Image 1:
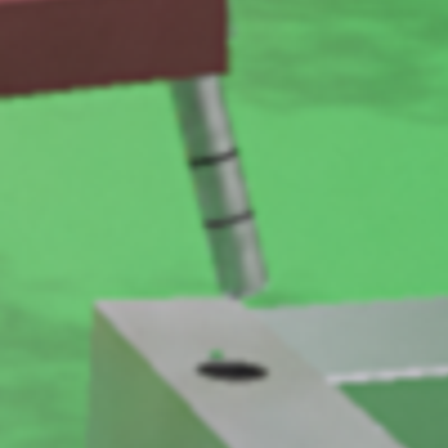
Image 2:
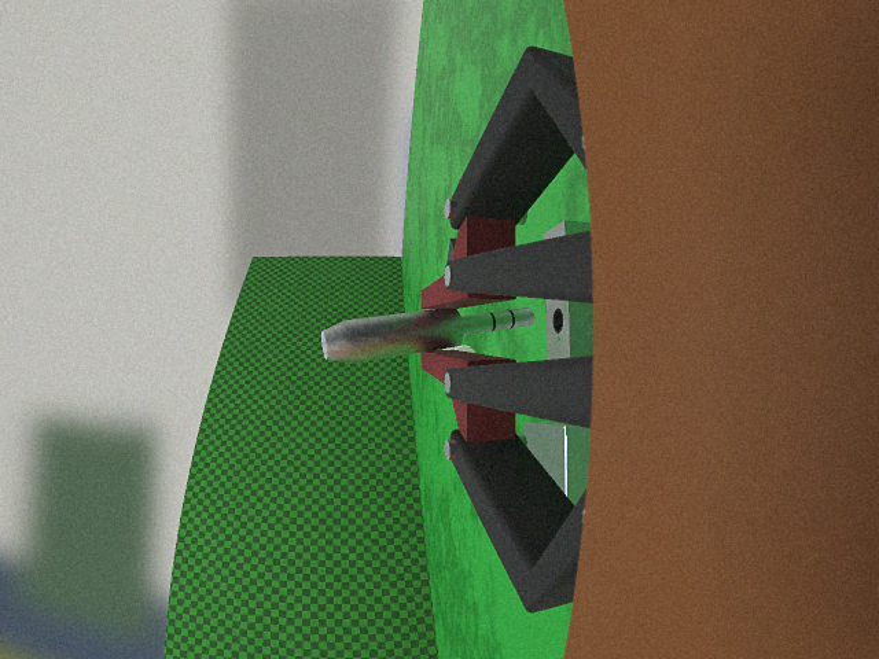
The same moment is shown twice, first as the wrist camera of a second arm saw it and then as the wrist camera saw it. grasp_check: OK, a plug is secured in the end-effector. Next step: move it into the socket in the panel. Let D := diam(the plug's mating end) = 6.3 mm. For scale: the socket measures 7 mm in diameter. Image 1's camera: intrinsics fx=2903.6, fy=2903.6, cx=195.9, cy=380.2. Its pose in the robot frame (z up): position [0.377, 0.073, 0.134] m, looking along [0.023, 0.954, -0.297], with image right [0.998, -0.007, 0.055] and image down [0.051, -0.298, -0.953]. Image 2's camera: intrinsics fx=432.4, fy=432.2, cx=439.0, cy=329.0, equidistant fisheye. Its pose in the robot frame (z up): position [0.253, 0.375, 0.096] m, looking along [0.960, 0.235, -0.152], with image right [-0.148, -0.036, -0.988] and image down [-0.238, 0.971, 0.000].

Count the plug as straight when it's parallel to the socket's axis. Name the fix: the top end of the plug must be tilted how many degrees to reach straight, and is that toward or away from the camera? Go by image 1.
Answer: 3 degrees toward the camera
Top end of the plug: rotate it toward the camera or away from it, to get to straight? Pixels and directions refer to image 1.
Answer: Toward
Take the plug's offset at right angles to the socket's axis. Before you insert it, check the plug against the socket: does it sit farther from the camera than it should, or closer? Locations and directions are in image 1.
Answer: Closer
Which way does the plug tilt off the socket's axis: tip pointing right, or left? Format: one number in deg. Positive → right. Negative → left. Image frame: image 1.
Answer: +17
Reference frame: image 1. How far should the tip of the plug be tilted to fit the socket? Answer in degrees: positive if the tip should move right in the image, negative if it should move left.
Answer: -17°
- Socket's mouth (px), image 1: (232, 371)
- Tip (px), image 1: (246, 293)
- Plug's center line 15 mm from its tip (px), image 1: (216, 172)
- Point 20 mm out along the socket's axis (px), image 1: (242, 209)
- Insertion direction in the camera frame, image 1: [-0.06, 0.95, 0.30]
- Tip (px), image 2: (530, 316)
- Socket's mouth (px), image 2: (558, 320)
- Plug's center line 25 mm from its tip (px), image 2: (468, 324)
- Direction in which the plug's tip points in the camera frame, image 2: [0.90, -0.13, 0.41]
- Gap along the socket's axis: 10.1 mm
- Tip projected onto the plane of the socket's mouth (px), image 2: (557, 316)
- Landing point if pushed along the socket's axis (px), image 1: (241, 375)
